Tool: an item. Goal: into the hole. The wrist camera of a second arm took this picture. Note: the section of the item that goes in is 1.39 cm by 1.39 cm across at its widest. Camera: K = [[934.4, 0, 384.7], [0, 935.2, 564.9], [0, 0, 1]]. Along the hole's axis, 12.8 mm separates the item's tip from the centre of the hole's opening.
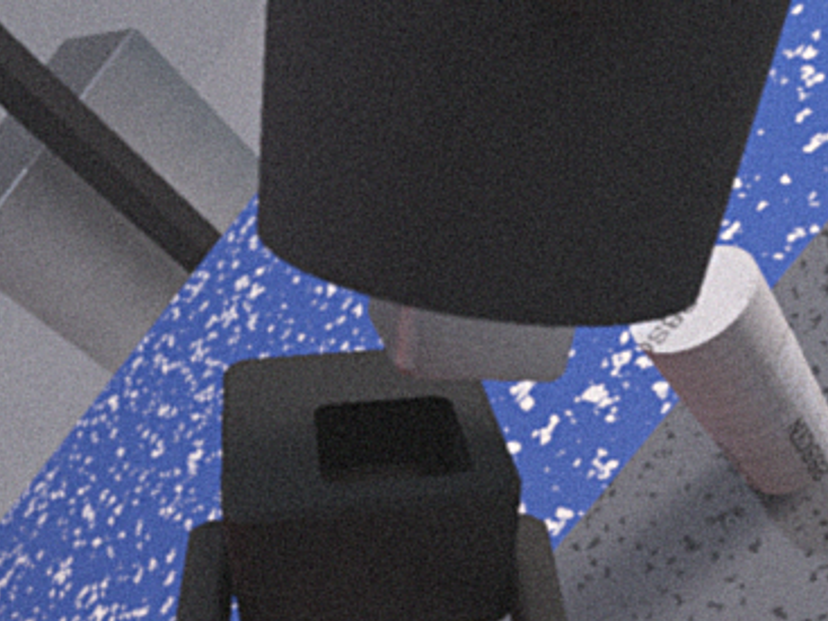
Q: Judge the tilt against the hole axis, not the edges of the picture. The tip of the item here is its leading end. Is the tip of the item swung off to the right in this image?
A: No.

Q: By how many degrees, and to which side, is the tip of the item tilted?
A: 8° to the left

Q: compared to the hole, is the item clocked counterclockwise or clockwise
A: counterclockwise

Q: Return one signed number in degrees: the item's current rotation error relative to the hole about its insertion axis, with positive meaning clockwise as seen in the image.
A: -4

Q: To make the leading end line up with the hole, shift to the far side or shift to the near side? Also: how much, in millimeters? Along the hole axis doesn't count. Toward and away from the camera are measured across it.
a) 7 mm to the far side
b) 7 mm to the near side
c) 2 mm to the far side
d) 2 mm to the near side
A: a

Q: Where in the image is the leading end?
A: (461, 347)

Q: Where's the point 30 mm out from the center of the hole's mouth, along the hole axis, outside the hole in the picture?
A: (384, 98)

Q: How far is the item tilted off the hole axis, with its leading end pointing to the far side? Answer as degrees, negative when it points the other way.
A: -7

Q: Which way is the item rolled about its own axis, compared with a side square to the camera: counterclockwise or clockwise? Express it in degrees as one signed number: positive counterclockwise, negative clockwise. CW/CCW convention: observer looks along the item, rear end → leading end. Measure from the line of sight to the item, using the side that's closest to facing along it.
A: +19

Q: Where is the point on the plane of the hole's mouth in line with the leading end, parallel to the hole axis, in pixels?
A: (456, 476)

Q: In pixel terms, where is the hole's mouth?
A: (390, 436)

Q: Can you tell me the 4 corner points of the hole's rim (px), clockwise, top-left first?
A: (311, 404), (450, 393), (477, 472), (321, 486)

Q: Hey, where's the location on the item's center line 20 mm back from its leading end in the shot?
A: (508, 74)

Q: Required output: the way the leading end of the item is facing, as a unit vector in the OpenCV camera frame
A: [-0.12, 0.82, 0.55]

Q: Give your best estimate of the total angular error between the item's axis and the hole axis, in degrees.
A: 10°

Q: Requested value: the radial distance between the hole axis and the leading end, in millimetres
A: 9 mm
